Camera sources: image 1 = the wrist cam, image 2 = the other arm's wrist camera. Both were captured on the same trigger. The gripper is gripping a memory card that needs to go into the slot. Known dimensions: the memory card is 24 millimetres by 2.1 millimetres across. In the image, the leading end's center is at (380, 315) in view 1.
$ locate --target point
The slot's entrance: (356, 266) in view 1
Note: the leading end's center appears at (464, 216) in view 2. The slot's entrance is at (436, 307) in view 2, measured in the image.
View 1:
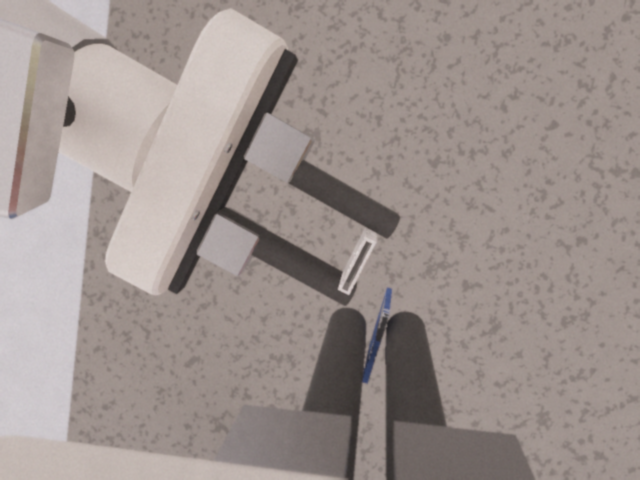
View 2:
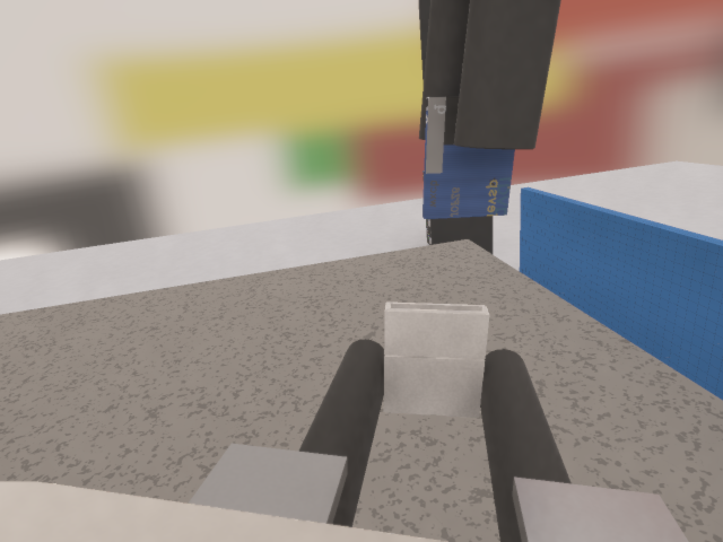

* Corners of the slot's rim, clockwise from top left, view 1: (366, 240), (372, 243), (347, 291), (341, 288)
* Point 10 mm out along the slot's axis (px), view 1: (355, 272)
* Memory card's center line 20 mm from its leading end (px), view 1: (377, 335)
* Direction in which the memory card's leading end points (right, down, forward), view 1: [0.21, -0.16, 0.97]
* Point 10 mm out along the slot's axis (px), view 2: (437, 272)
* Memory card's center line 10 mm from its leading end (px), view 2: (467, 181)
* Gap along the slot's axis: 21.5 mm
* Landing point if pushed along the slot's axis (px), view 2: (459, 286)
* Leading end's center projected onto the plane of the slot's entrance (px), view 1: (380, 297)

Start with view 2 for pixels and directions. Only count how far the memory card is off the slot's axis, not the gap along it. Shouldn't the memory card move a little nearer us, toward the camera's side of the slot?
Yes

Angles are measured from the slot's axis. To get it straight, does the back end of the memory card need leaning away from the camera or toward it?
Away from the camera

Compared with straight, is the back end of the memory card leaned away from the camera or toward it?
Toward the camera

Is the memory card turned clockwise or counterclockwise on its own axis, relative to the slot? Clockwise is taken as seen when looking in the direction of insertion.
Counterclockwise

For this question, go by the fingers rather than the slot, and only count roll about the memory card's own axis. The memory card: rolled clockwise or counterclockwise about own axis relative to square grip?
Clockwise
